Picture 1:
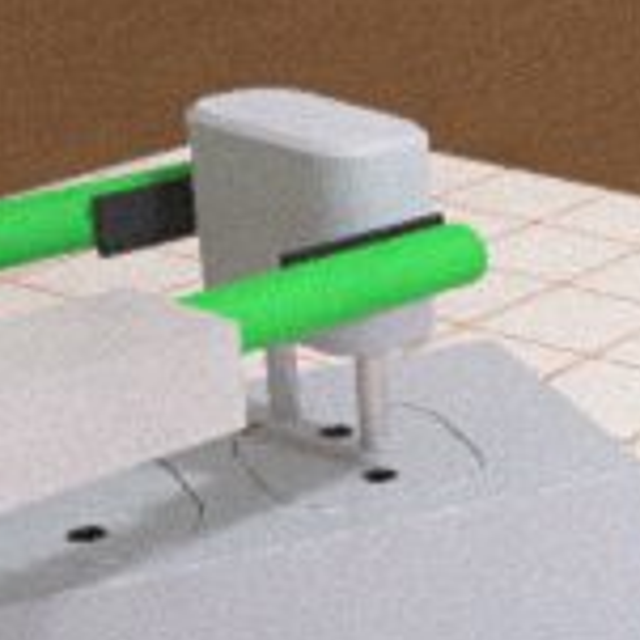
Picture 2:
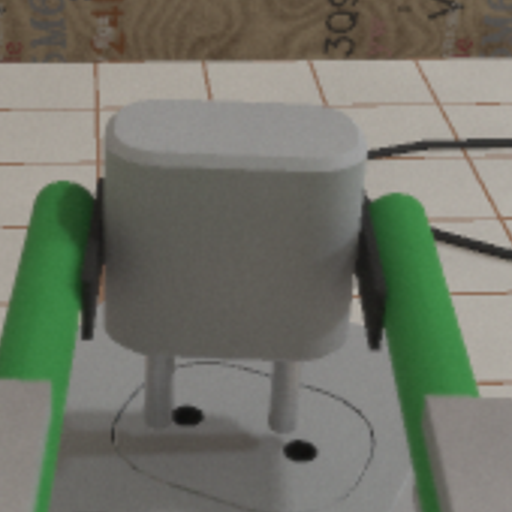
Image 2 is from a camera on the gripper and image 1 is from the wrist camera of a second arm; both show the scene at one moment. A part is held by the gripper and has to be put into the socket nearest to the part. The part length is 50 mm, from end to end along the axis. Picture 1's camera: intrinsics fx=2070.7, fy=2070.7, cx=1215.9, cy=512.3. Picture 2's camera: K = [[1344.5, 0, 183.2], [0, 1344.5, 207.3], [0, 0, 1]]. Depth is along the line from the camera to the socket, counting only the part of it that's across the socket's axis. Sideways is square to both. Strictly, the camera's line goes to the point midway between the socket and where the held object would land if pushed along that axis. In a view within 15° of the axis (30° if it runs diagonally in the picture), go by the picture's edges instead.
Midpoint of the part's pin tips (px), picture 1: (330, 434)
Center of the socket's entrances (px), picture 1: (357, 453)
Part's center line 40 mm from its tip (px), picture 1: (312, 182)
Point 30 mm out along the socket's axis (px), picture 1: (339, 269)
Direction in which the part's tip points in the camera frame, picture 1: [-0.11, 0.91, 0.41]
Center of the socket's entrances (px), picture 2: (242, 433)
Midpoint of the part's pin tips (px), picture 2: (220, 425)
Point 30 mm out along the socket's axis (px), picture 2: (251, 269)
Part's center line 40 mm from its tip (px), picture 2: (232, 192)
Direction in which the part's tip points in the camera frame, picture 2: [-0.03, 0.88, 0.47]
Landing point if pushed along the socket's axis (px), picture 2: (219, 439)
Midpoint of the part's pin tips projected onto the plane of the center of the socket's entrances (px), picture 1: (332, 450)
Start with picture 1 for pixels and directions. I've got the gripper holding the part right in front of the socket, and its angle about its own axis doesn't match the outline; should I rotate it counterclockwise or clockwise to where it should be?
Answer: Rotate it 24° clockwise.
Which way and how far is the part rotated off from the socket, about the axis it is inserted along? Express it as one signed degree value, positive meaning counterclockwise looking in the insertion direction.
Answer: +24°
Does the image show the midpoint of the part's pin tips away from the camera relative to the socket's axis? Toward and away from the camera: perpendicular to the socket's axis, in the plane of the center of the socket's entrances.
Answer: Yes
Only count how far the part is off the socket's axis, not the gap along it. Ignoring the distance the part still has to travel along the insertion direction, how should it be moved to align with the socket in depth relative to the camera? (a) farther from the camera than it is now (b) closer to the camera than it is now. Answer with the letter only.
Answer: b
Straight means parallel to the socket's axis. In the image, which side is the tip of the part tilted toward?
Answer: Left
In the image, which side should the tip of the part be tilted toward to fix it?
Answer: Right
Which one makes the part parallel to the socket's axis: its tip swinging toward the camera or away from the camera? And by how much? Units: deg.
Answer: Away, 1°
